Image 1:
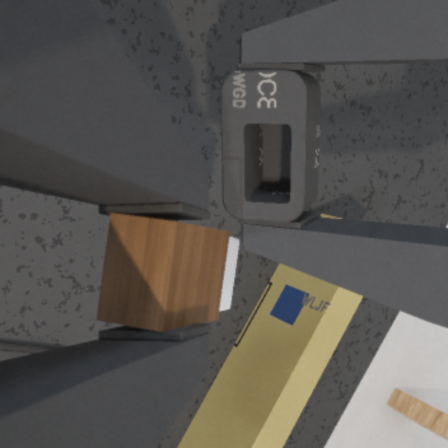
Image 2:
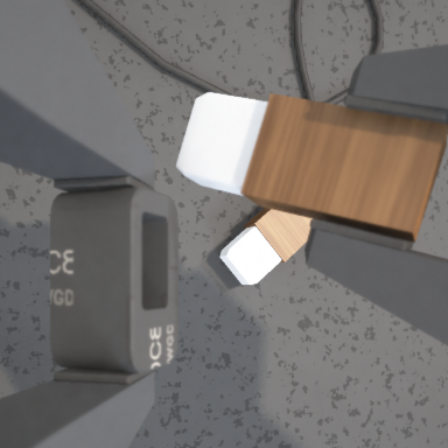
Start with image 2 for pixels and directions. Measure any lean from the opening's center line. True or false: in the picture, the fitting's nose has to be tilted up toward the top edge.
False
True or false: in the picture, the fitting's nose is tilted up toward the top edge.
True
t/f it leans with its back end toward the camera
true
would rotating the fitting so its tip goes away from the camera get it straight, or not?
no
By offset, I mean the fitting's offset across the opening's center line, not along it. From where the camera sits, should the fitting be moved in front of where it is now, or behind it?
in front
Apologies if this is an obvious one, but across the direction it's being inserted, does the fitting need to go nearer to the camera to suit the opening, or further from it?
nearer
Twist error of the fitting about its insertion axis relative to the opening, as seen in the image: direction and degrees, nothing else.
clockwise 3.9°
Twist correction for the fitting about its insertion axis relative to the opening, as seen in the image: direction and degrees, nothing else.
counterclockwise 3.9°
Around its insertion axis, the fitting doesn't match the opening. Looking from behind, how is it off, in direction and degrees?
Clockwise by 3.9°
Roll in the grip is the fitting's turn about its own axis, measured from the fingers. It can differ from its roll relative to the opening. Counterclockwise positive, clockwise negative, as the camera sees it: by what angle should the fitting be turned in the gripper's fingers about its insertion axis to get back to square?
8.6°
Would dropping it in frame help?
Yes
